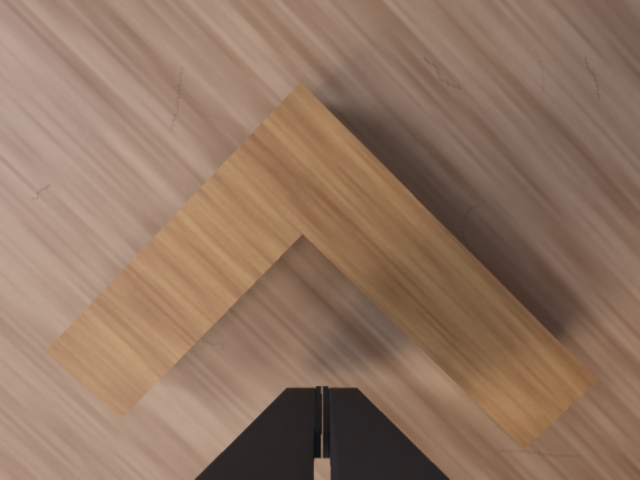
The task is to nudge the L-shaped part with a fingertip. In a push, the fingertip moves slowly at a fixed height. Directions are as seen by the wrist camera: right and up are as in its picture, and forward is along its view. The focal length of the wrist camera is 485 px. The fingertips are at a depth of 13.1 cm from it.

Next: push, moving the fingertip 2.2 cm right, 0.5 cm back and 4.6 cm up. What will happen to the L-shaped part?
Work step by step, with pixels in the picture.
The push goes from (322, 396) to (408, 227).
In the picture, it goes mostly up.
The center of mass is at (321, 272).
The push's line passes right of the center of mass.
Pushing up, right of the center of mass, turns it counterclockwise.
Answer: It slides, and turns counterclockwise by about 30° (seen from above).
